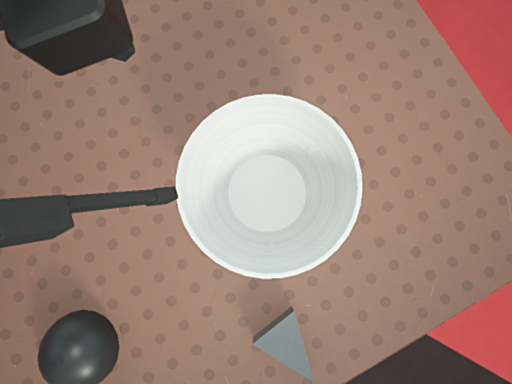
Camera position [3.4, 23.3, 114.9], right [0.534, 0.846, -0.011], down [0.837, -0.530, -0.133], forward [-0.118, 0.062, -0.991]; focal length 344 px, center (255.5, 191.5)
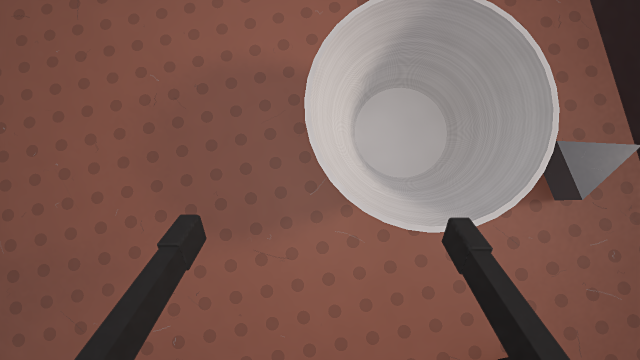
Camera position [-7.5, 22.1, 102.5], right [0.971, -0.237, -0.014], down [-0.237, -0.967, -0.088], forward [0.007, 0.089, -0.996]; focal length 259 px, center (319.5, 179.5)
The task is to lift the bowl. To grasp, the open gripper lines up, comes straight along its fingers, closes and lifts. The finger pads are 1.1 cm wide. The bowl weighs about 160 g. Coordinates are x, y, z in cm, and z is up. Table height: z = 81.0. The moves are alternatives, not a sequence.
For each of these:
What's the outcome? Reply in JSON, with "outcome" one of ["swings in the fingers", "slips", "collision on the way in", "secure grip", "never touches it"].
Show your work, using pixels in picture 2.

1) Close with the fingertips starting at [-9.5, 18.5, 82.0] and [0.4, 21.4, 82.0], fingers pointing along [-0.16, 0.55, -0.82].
Open fingertips: [310, 254] and [423, 187]
Their height above the table: 1.0 cm
Way in: a finger hits the bowl at [468, 200].
Answer: {"outcome": "collision on the way in"}

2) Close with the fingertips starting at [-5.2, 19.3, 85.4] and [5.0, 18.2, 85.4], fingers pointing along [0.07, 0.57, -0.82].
Open fingertips: [368, 236] and [527, 216]
Their height above the table: 4.4 cm
Way in: clear.
Between the pads: nothing. They close 0.4 cm to the side of it.
Answer: {"outcome": "never touches it"}
